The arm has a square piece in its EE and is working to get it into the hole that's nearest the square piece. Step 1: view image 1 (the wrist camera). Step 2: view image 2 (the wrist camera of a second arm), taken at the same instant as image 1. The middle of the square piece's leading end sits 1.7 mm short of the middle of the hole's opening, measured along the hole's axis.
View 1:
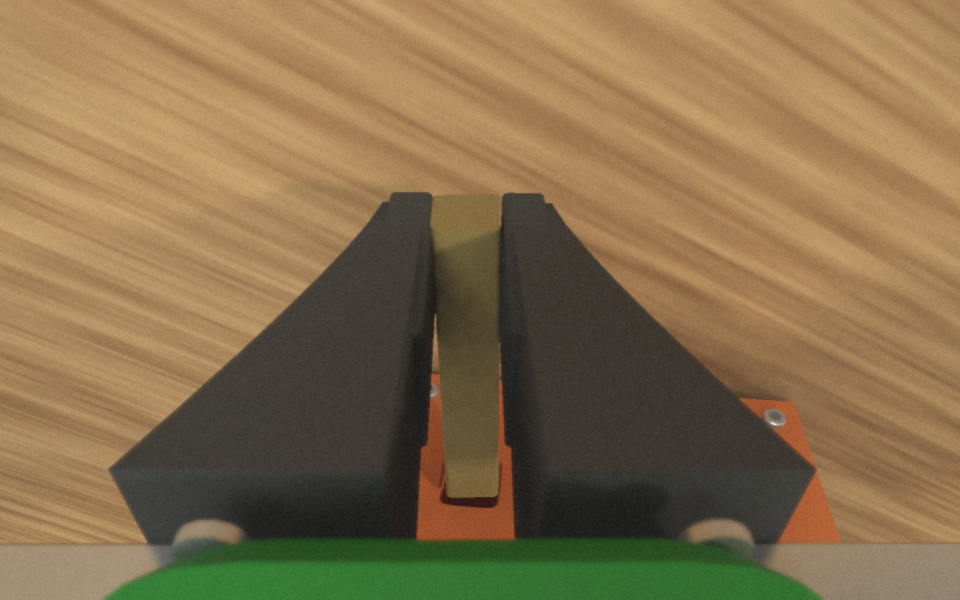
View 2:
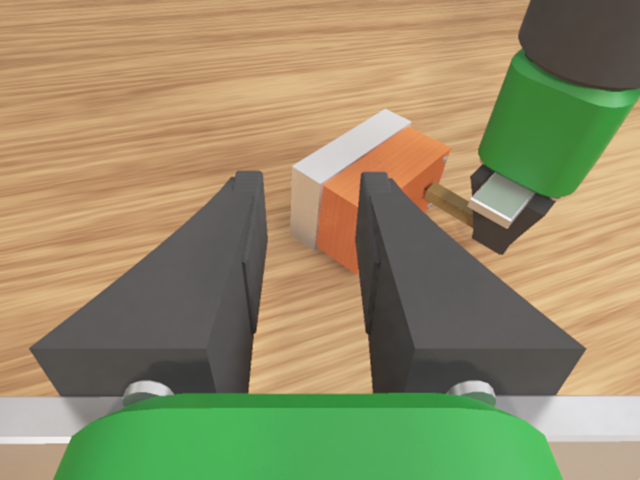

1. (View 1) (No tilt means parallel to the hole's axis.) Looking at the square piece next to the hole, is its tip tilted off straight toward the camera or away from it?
Its tip is tilted off toward the camera.
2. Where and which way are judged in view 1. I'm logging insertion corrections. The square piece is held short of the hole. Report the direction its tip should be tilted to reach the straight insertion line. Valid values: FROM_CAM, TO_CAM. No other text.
FROM_CAM
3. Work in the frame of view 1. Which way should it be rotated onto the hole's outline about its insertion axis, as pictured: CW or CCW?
CW
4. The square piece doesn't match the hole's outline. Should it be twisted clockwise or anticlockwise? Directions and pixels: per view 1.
clockwise
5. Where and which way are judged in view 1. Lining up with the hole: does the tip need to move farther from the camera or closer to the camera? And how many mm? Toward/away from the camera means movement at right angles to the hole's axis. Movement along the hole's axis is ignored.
0 mm
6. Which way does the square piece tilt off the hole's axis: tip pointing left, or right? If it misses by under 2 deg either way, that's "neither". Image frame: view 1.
neither
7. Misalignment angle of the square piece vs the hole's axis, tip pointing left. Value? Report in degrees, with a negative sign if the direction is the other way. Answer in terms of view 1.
-1
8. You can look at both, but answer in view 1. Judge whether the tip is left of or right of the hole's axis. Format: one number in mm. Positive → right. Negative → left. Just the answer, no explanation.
0
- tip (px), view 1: (472, 476)
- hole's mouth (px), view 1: (470, 480)
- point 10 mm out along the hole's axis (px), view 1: (470, 447)
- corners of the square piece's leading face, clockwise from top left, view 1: (447, 457), (496, 456), (498, 496), (446, 497)
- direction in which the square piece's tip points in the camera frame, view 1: [0.01, 0.80, 0.60]
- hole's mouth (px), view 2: (427, 189)
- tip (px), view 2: (429, 190)
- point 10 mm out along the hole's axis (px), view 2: (441, 196)
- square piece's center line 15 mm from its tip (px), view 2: (450, 202)
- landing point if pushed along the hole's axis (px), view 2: (427, 189)
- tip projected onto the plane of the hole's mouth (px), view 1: (472, 481)
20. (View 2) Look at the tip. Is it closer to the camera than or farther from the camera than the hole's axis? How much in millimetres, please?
0 mm
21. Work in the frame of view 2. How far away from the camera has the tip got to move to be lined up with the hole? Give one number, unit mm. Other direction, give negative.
0
